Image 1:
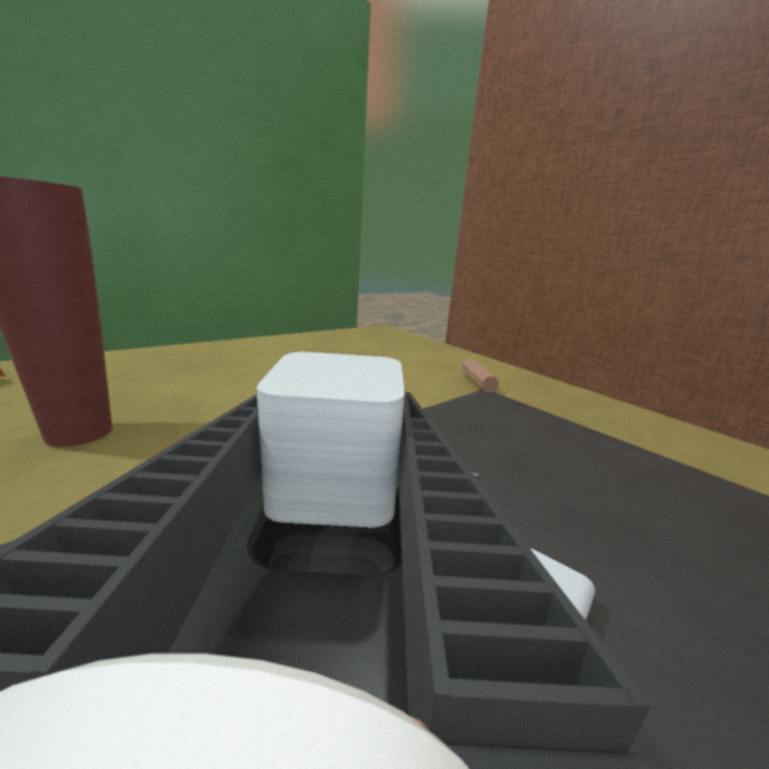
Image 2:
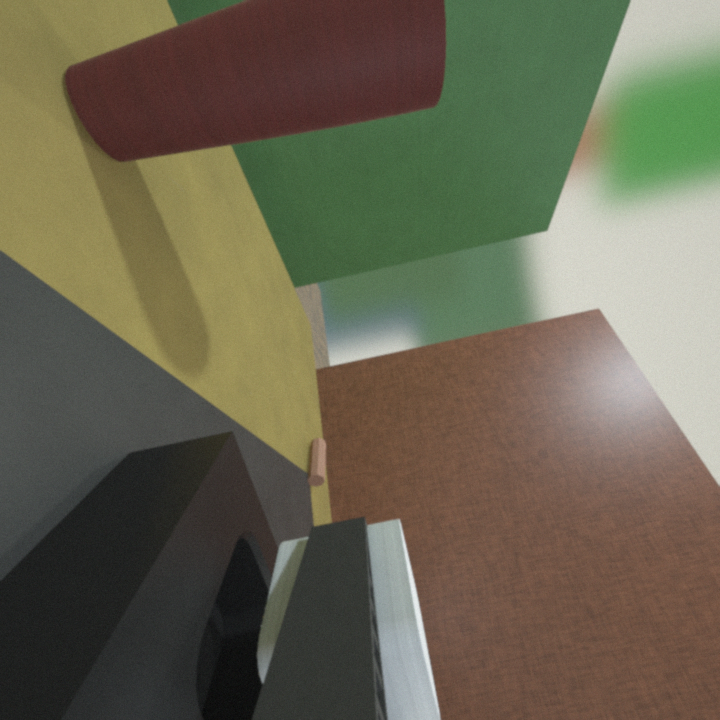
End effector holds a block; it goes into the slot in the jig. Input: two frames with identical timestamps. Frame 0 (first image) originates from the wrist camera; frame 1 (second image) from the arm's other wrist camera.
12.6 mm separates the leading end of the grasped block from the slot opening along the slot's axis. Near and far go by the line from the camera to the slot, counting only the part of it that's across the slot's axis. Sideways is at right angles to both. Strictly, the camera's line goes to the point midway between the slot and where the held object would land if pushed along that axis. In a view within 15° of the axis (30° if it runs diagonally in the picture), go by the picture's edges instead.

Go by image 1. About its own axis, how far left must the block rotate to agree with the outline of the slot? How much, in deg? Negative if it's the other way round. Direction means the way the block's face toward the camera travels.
0
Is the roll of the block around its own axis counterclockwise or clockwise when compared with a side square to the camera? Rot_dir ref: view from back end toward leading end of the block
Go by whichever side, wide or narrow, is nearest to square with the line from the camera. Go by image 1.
clockwise
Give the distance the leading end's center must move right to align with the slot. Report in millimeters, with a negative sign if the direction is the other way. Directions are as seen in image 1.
0.0
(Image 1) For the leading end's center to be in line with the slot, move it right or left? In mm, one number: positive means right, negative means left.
0.0
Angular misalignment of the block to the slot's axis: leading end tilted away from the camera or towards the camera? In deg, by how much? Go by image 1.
0°
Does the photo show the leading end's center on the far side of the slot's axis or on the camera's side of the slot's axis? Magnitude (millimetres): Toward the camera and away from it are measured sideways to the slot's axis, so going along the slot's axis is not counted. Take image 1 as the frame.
0.0 mm
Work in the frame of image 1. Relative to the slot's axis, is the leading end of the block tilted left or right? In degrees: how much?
0°
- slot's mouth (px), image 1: (334, 514)
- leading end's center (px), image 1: (335, 484)
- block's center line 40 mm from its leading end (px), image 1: (337, 373)
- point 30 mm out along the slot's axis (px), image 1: (336, 438)
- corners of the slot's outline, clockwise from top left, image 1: (284, 472), (399, 479), (403, 572), (243, 562)
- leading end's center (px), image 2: (289, 632)
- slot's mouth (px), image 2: (250, 639)
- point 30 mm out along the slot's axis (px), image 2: (344, 622)
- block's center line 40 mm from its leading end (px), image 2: (417, 608)
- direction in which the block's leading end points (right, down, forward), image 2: [-0.98, 0.21, 0.05]
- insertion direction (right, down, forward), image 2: [-0.98, 0.21, 0.04]
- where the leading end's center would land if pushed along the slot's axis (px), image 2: (250, 639)
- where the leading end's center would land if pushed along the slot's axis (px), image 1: (334, 514)
